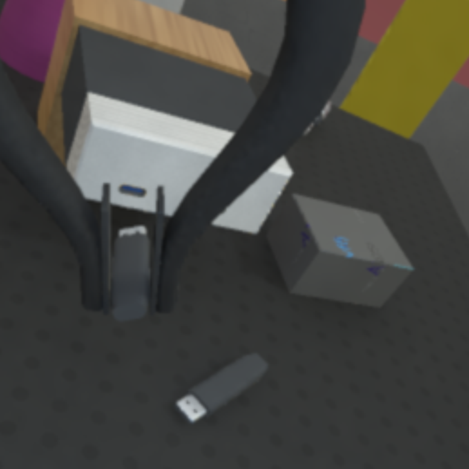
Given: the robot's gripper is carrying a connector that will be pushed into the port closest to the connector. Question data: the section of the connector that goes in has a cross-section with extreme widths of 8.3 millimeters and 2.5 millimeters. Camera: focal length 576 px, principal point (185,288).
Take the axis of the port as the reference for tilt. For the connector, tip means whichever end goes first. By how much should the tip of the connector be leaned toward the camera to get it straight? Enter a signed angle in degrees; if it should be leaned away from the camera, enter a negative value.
13°

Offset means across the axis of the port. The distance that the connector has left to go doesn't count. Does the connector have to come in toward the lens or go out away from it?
in

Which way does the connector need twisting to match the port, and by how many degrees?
Clockwise, 31°

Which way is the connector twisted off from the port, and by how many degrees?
Counterclockwise, 31°

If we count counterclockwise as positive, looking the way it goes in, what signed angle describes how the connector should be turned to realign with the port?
-31°

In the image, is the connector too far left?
Yes

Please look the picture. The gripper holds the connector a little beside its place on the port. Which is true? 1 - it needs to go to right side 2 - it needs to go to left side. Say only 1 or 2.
1

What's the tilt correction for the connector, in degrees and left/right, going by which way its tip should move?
5° left

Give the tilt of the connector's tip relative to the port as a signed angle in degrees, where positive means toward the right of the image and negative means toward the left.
+5°

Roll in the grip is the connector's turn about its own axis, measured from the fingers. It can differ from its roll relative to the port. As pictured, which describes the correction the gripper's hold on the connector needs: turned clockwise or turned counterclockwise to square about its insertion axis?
It needs to be turned clockwise.

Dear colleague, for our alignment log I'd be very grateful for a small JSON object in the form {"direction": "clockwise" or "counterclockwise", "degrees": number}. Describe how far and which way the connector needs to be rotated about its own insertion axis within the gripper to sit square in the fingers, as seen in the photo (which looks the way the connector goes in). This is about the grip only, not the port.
{"direction": "clockwise", "degrees": 15}

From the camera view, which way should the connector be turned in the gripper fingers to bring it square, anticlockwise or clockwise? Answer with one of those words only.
clockwise
